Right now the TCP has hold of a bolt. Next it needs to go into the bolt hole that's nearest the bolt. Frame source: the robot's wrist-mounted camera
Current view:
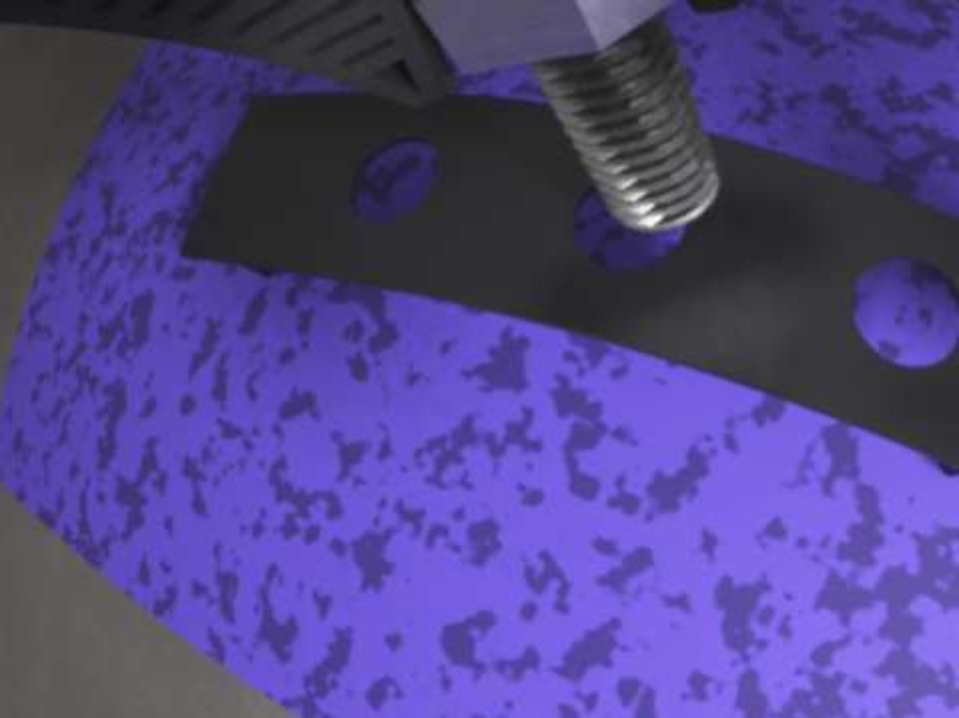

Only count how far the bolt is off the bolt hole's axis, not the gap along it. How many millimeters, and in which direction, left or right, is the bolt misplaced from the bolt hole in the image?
7.2 mm, right
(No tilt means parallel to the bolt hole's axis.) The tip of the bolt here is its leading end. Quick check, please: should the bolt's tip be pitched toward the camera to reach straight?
No
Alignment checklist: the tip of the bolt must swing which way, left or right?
left
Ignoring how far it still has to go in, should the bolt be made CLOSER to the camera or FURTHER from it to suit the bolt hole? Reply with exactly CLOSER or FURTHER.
CLOSER
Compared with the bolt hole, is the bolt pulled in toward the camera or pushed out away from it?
Pushed out
